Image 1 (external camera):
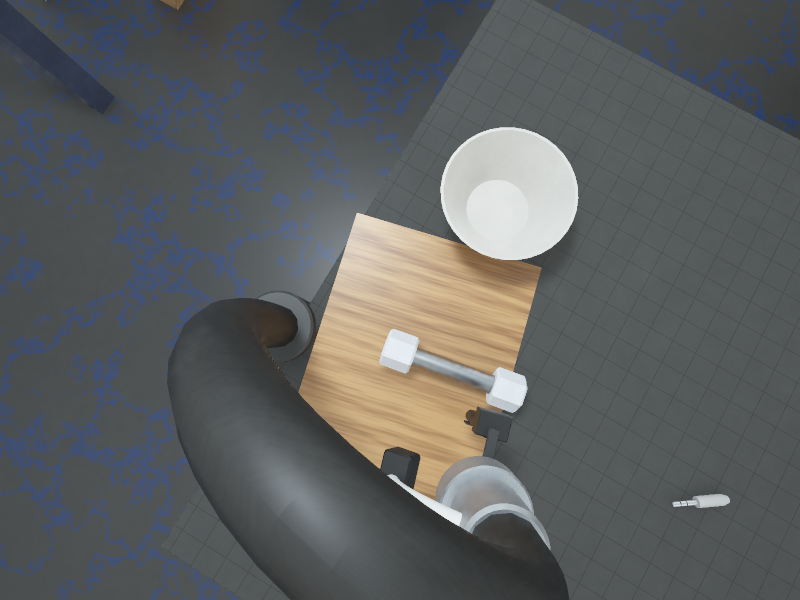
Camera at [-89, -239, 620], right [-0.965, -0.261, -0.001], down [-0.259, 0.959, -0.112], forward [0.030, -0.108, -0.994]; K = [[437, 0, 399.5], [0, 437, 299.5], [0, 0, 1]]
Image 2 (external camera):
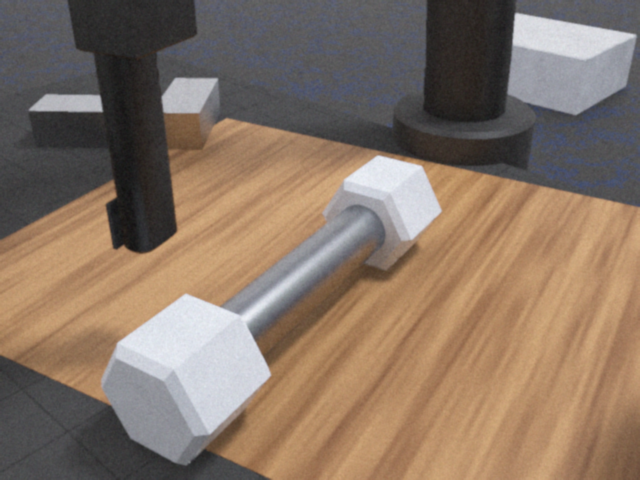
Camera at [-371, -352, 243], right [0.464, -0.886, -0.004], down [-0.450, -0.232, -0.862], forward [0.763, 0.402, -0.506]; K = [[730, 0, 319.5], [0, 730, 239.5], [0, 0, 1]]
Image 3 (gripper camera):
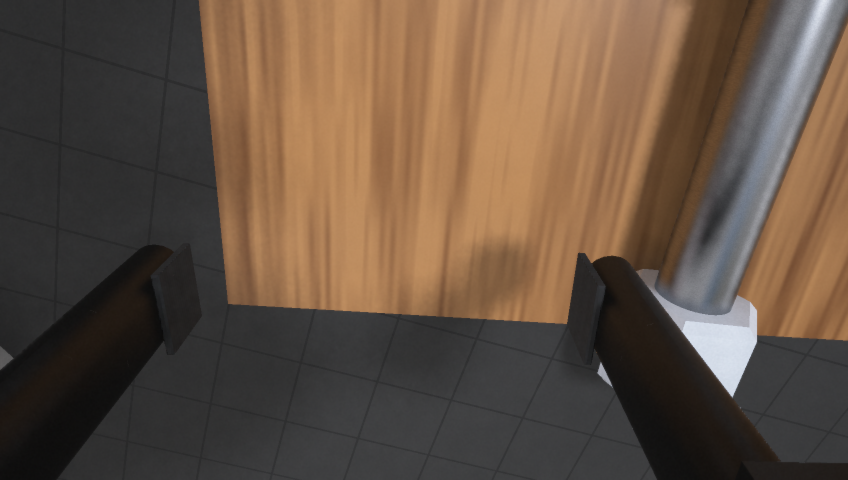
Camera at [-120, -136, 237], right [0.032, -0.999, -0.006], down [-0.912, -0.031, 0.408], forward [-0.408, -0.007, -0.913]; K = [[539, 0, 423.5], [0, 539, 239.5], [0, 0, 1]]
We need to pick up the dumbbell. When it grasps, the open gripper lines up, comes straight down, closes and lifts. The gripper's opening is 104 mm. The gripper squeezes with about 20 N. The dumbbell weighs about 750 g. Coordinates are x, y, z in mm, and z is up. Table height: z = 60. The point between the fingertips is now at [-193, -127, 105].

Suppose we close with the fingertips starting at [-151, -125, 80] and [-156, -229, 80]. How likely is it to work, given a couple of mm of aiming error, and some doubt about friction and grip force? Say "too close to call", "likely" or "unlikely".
unlikely
